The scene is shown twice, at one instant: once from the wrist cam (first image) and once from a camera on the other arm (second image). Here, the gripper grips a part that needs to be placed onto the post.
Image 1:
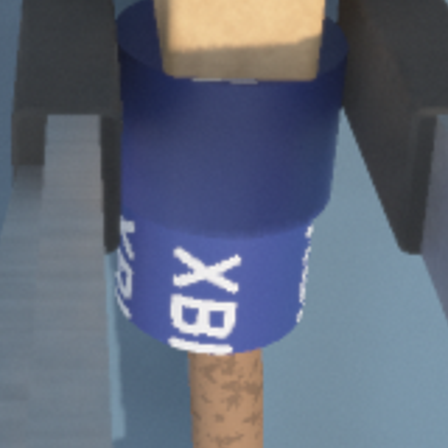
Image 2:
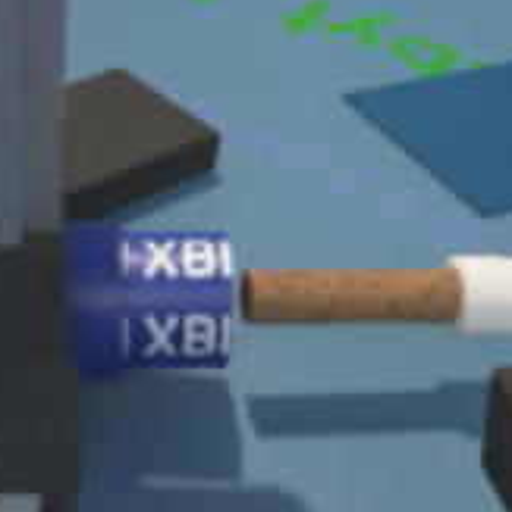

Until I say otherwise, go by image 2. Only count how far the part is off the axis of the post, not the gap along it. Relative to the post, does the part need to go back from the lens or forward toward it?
Back from the lens, 1.8 mm.
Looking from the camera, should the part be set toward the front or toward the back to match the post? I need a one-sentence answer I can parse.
It should be set toward the back.
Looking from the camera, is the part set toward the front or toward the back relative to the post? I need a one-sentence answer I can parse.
It is set toward the front.
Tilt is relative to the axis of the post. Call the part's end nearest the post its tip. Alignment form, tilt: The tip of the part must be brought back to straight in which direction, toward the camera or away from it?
The tip must be brought back 7° away from the camera.
